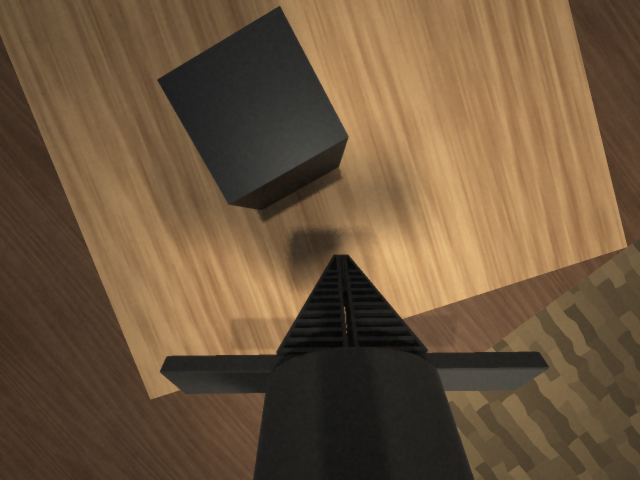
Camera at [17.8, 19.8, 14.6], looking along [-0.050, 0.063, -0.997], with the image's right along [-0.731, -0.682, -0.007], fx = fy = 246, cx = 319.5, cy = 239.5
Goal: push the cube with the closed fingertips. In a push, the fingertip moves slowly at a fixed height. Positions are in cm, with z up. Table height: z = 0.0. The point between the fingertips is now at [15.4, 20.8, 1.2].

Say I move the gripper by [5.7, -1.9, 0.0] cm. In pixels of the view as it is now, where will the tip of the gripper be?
[287, 165]

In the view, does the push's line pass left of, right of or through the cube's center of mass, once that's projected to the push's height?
Through it

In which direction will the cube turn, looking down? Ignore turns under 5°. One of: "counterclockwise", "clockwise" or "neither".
neither
